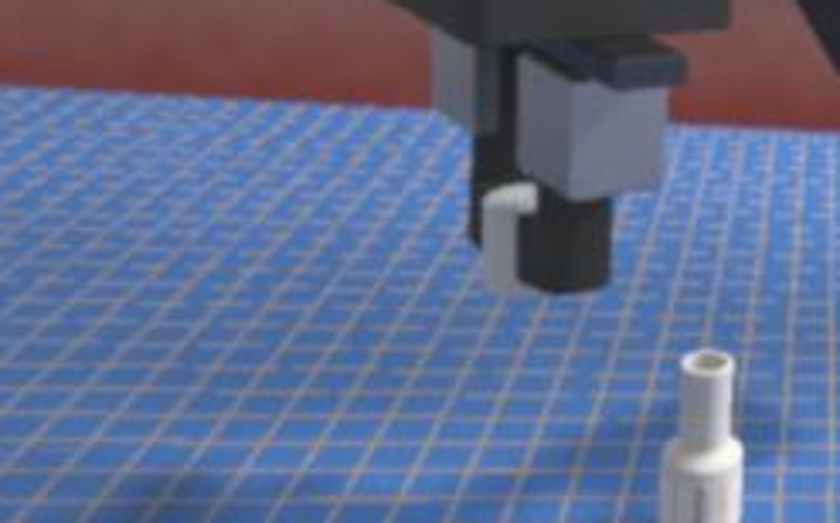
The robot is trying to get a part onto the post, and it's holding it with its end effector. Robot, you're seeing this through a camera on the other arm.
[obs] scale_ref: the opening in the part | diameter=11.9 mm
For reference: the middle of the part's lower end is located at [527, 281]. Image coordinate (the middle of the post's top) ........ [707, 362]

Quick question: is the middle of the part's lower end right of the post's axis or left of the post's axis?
left
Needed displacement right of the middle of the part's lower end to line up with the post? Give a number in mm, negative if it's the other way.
36.3
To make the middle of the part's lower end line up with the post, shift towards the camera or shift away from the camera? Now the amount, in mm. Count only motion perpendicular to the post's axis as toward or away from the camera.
towards, 14.6 mm
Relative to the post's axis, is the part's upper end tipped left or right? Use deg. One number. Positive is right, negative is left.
0
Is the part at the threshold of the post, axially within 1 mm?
no
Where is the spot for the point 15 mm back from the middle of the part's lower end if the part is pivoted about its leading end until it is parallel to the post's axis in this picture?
[528, 215]
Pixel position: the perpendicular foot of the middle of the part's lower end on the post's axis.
[710, 307]
